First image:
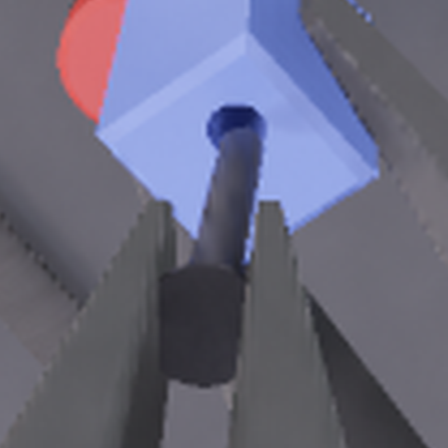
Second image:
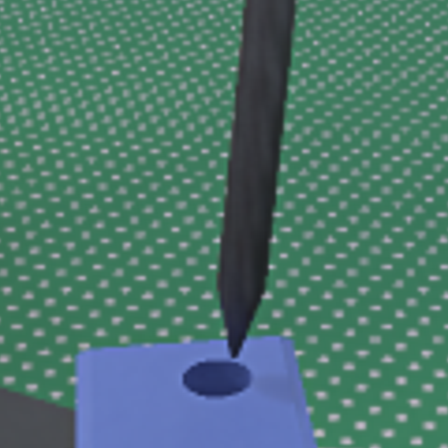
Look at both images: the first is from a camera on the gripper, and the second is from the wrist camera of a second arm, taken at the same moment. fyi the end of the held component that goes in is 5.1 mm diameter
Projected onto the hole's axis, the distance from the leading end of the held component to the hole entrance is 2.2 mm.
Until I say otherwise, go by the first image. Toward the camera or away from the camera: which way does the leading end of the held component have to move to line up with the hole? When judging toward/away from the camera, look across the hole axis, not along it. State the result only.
away
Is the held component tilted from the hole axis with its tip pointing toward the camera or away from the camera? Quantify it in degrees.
14° away
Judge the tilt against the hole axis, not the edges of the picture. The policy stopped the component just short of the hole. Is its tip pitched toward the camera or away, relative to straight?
Its tip is pitched away from the camera.
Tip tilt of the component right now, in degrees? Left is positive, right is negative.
-2°
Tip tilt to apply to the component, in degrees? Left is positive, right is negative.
+2°
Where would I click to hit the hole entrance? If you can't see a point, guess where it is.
(236, 129)
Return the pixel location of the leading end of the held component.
(246, 129)
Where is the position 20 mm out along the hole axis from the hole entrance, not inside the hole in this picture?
(227, 225)
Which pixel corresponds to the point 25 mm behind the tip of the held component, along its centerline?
(230, 201)
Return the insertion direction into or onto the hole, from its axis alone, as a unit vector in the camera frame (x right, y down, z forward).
[0.00, -0.39, 0.92]
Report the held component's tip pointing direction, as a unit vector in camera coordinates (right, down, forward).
[0.01, -0.16, 0.99]
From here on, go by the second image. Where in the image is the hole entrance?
(217, 378)
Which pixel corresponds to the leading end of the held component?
(234, 357)
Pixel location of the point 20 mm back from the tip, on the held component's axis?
(253, 166)
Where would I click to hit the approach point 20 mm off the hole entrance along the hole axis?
(212, 202)
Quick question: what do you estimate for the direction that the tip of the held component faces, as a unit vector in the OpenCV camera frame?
[-0.11, 0.96, 0.24]
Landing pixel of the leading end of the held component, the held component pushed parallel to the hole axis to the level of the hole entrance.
(234, 375)
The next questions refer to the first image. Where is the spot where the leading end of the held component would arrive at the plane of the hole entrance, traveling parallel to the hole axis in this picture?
(246, 120)
